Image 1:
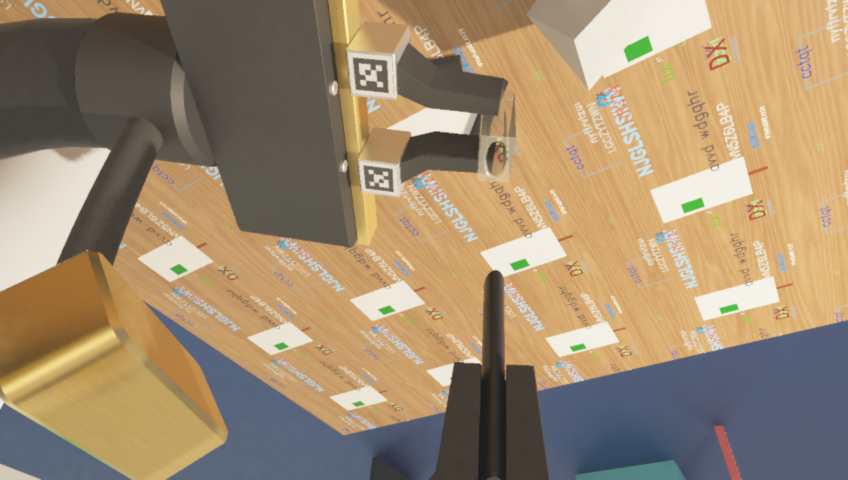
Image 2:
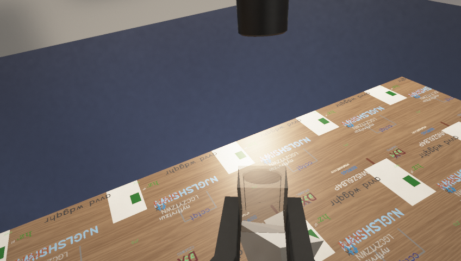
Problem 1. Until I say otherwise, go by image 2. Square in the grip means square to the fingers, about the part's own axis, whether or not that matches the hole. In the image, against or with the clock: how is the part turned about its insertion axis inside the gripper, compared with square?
with the clock
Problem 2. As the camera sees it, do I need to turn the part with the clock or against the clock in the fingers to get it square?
against
